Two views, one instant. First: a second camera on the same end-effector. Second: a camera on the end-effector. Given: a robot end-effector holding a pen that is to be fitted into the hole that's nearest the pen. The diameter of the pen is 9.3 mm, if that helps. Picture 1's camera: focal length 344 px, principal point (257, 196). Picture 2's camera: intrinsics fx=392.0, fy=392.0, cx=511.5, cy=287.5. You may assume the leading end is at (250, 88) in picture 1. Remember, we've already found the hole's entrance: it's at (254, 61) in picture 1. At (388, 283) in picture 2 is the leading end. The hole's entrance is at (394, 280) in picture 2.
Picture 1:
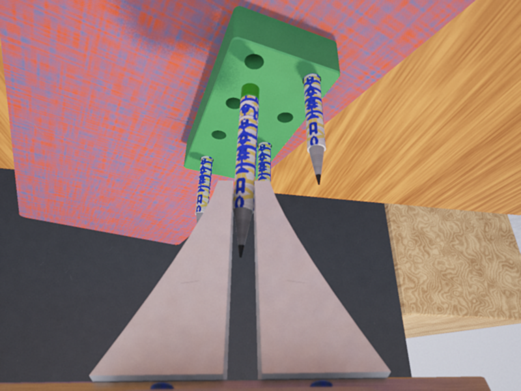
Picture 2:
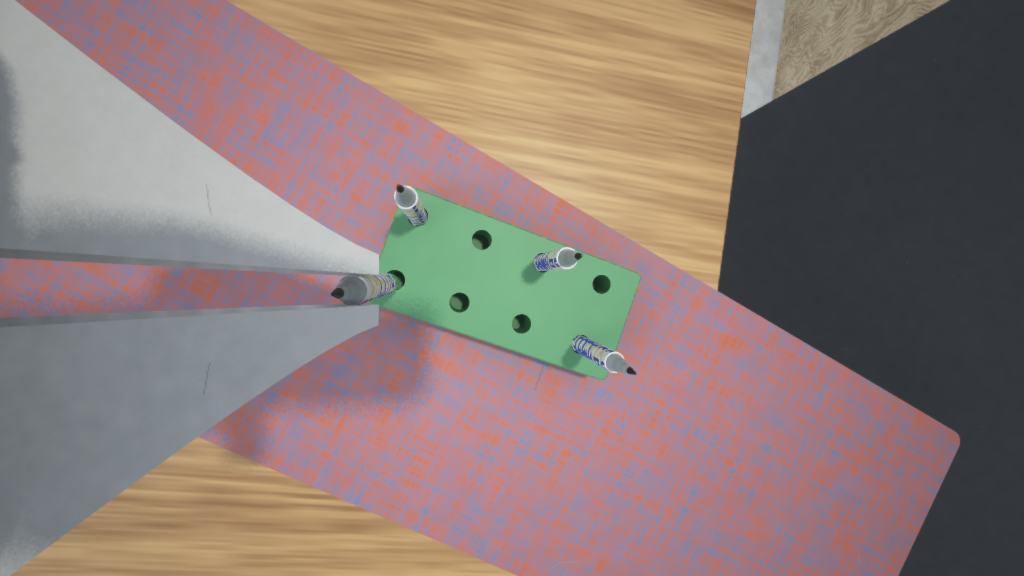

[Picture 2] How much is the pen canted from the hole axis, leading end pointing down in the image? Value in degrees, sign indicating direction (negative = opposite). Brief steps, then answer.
Leading end at (388, 283)
50 mm back along its center line: (366, 287)
If it were straight, that would be at (363, 285)
The difference has a component of 2.6 px down in the image
At about 2.94 px/mm, that's 2.6 / 2.94 = 0.9 mm
Its tail end leans asin(0.9 / 50) = 1° that way, so its leading end points up in the image
=> -1
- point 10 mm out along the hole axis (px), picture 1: (253, 75)
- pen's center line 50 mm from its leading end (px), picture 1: (245, 173)
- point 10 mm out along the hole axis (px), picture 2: (391, 280)
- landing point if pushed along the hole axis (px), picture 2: (395, 282)
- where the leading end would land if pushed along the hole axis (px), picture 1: (251, 62)
